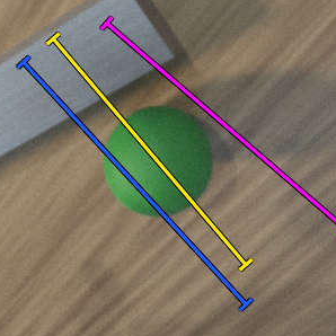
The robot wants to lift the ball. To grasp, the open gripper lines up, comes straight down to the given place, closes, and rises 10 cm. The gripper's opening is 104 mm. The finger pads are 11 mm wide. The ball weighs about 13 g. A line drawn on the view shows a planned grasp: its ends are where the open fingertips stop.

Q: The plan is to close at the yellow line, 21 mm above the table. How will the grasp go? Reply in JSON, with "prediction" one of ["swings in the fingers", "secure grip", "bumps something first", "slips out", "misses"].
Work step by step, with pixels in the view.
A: Open fingertips: [53, 38] and [245, 264]
Way in: clear.
The fingers overlap it by 14 mm from their tips.
Width at the pads: 33 mm
Once gripped, the pads press on it about 10° from head-on.
Weight: about 13 g
Center of mass: [158, 160], 1 mm horizontally from the middle of where it's gripped
The pads can hold that.
Answer: {"prediction": "secure grip"}
